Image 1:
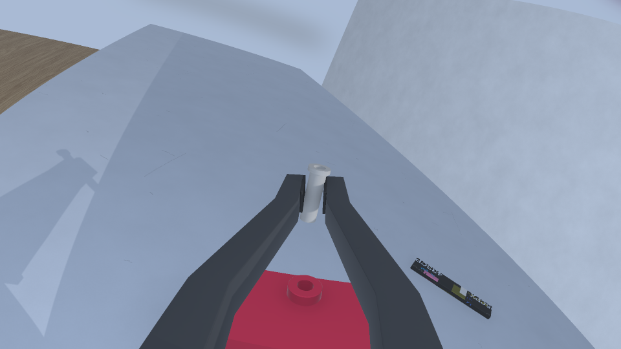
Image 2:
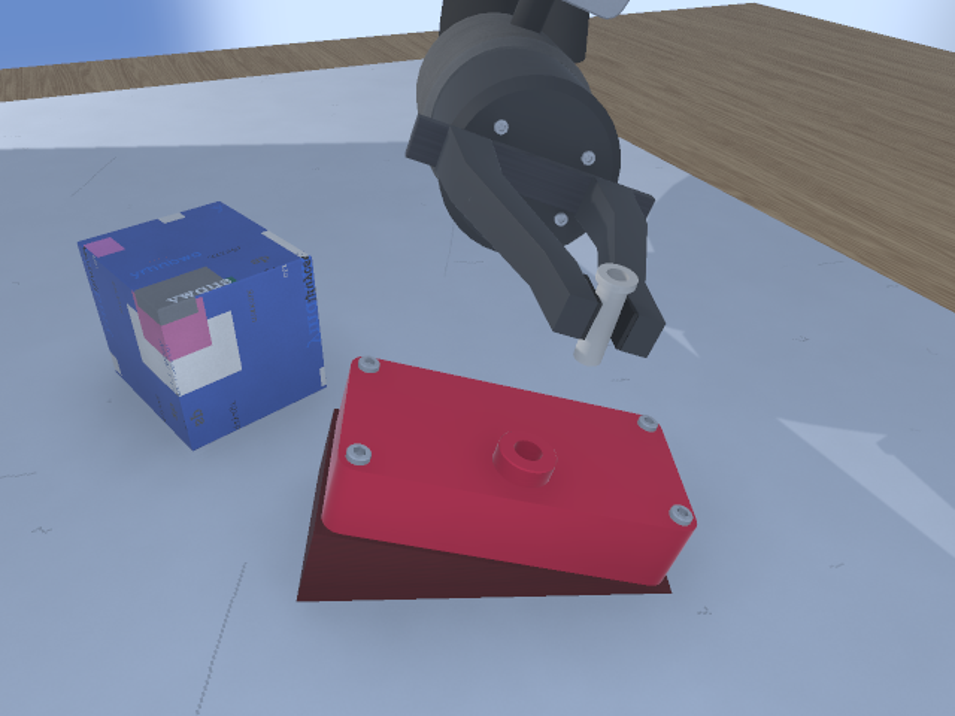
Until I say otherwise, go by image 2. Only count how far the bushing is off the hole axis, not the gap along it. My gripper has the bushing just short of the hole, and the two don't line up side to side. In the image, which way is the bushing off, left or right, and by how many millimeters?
Right, 4.3 mm
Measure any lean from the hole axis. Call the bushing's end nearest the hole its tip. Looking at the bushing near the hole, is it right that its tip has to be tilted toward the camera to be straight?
Yes
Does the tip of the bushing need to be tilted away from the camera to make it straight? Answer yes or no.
no
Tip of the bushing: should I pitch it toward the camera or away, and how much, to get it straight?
Toward, 6°
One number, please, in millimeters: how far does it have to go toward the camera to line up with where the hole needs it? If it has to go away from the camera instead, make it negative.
-1.9 mm
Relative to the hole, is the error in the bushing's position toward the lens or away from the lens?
Toward the lens
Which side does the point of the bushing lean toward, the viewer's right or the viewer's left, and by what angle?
The viewer's right, 3°
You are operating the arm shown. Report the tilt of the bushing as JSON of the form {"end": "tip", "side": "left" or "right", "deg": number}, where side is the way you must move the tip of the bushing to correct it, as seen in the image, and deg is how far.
{"end": "tip", "side": "left", "deg": 3}
